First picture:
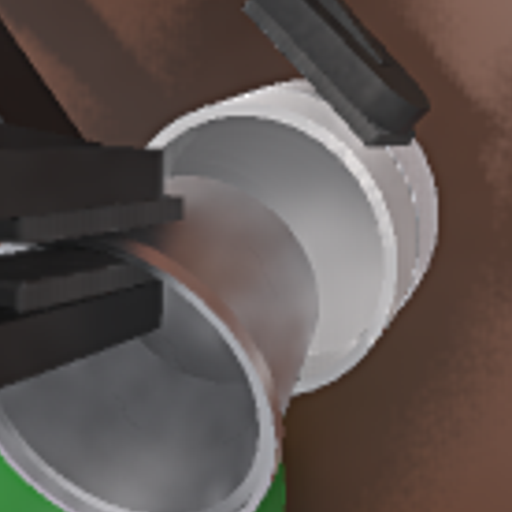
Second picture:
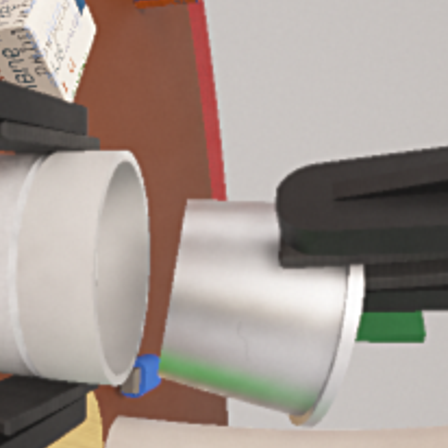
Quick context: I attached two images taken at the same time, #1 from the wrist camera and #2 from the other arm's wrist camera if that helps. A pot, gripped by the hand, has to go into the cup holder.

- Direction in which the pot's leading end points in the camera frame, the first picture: [0.47, -0.34, 0.81]
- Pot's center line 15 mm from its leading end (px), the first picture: (150, 349)
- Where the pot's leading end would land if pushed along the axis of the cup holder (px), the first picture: (232, 267)
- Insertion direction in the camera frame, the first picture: [0.48, -0.15, 0.86]
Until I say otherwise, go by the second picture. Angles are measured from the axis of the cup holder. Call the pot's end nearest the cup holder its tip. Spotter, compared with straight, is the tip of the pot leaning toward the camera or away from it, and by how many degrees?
Toward the camera, 8°
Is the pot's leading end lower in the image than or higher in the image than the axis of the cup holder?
Lower
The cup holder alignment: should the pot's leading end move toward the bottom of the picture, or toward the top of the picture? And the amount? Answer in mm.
3 mm up
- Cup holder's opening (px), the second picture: (126, 267)
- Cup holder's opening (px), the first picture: (249, 254)
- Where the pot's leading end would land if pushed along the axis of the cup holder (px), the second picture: (126, 286)
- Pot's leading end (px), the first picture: (206, 286)
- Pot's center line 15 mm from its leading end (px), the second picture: (262, 302)
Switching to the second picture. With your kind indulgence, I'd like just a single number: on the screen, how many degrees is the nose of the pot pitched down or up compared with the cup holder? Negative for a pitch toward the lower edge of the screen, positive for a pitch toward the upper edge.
+8°
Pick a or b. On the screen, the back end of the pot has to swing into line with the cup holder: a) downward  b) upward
b
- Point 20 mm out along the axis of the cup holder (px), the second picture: (246, 270)
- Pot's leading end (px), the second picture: (173, 288)
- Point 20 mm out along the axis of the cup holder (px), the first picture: (180, 302)
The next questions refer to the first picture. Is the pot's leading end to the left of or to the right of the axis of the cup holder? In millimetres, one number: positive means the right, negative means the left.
-2
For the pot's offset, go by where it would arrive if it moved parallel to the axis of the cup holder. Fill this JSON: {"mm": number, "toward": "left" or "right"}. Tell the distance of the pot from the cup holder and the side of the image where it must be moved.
{"mm": 2, "toward": "right"}
